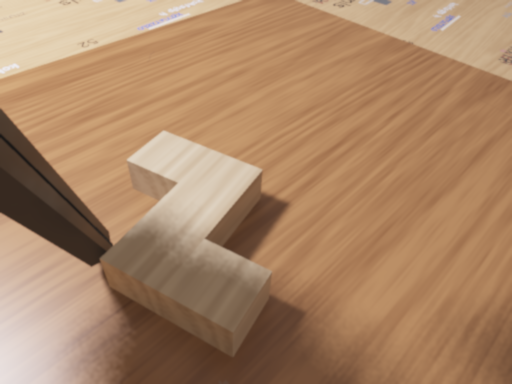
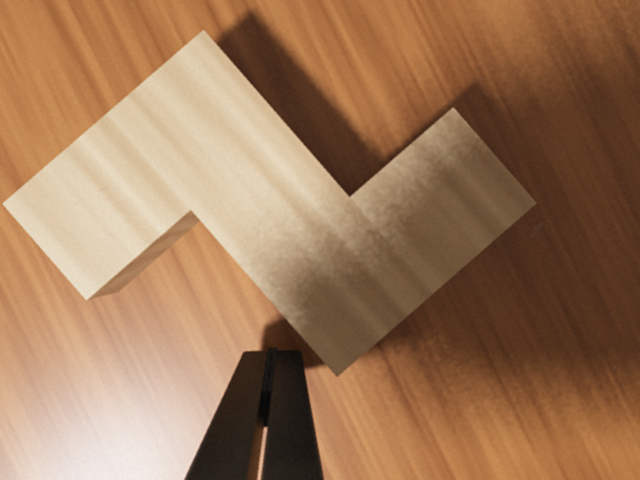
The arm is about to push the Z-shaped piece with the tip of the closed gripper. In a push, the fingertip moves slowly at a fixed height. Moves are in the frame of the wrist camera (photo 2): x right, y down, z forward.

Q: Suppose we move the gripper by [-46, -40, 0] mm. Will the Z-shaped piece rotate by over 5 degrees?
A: Yes

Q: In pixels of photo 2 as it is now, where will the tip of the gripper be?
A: [66, 185]
